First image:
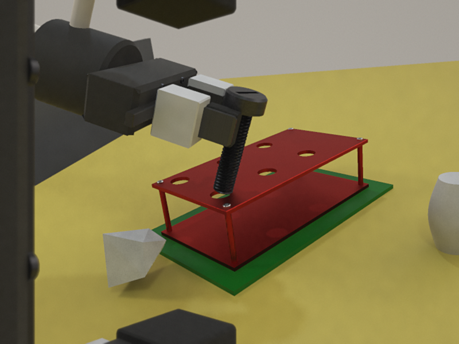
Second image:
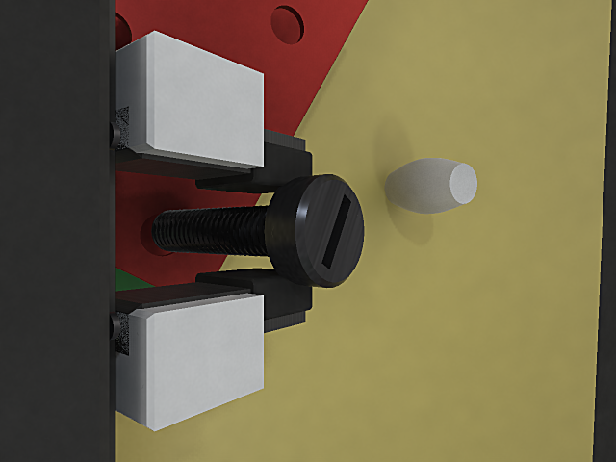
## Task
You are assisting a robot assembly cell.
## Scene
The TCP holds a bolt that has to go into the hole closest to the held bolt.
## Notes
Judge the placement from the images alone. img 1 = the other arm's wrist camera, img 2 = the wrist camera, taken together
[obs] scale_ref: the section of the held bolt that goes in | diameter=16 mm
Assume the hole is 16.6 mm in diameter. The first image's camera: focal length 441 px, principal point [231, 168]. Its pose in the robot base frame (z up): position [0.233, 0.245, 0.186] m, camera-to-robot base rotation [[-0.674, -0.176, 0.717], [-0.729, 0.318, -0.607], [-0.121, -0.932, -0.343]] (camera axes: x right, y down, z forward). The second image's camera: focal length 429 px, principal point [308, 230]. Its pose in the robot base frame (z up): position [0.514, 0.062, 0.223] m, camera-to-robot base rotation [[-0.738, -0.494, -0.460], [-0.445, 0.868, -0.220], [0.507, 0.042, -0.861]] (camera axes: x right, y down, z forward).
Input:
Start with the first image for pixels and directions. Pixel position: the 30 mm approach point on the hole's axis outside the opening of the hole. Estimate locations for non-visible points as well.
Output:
[215, 157]

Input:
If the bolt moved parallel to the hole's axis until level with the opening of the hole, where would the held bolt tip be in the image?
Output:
[223, 192]

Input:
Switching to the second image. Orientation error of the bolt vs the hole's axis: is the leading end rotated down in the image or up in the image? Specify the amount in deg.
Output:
1.8° down

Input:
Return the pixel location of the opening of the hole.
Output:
[162, 234]

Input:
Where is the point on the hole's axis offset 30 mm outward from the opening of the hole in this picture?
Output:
[182, 239]

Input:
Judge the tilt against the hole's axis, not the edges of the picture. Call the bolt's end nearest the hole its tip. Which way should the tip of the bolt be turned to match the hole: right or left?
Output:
Right

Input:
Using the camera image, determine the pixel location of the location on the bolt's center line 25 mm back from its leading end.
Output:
[210, 231]

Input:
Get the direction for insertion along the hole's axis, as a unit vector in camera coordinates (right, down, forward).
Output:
[-0.51, -0.04, 0.86]

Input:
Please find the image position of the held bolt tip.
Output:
[169, 231]

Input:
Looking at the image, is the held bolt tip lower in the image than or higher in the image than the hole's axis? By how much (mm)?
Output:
1.5 mm higher

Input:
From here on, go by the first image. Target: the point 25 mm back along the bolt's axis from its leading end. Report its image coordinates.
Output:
[230, 160]

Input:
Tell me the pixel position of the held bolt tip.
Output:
[222, 189]

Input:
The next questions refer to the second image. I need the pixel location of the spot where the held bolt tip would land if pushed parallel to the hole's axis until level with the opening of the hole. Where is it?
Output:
[167, 230]

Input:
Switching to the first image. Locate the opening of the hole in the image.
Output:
[220, 193]
